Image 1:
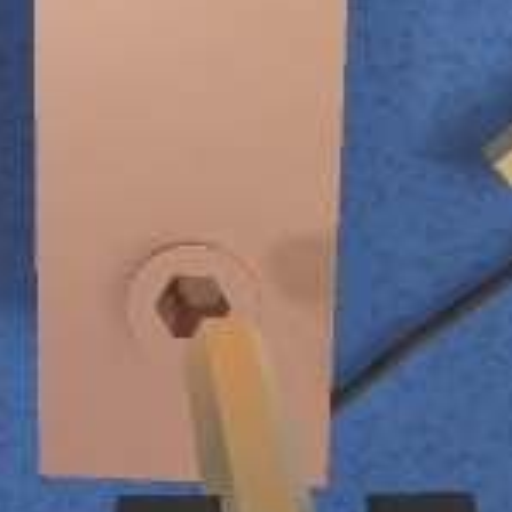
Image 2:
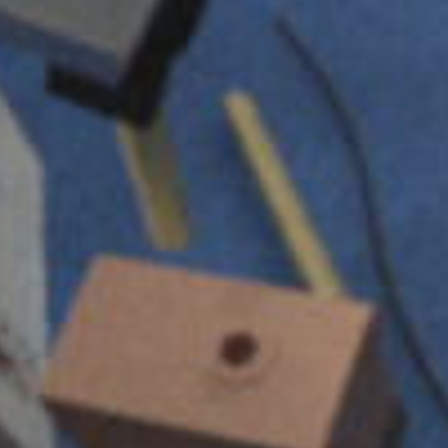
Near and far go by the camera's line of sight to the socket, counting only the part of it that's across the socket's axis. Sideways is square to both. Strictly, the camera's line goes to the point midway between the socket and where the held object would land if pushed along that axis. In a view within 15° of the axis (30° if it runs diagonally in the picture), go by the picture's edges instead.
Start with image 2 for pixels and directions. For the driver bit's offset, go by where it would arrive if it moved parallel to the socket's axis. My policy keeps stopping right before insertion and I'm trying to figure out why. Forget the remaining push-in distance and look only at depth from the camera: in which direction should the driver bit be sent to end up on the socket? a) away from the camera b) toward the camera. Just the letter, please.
b
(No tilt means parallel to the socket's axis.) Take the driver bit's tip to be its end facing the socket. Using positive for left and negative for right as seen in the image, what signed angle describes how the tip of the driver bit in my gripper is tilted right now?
4°
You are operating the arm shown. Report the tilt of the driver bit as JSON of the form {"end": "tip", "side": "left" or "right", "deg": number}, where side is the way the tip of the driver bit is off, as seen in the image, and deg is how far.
{"end": "tip", "side": "left", "deg": 4}
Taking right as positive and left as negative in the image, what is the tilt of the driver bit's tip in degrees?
-4°
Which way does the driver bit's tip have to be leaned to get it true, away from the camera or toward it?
Away
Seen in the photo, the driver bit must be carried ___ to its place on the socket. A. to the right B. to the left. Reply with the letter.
A
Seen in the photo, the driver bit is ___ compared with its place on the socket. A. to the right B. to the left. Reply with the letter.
B
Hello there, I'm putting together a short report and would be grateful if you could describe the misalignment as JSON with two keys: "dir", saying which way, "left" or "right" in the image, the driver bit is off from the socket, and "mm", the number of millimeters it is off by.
{"dir": "left", "mm": 2.9}
